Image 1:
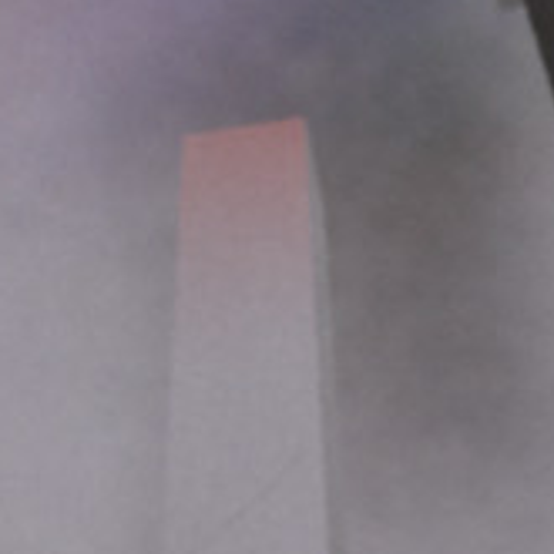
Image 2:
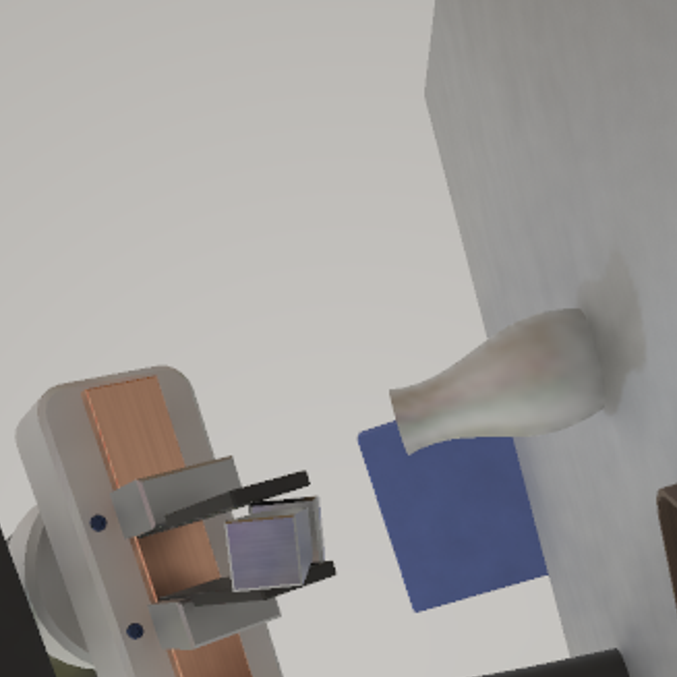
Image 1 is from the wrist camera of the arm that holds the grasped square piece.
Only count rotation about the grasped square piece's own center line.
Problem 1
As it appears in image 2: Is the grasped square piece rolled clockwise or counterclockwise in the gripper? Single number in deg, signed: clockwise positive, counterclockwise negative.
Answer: 11
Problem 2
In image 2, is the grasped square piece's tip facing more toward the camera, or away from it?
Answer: Toward
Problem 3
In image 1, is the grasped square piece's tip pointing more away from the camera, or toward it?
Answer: Away
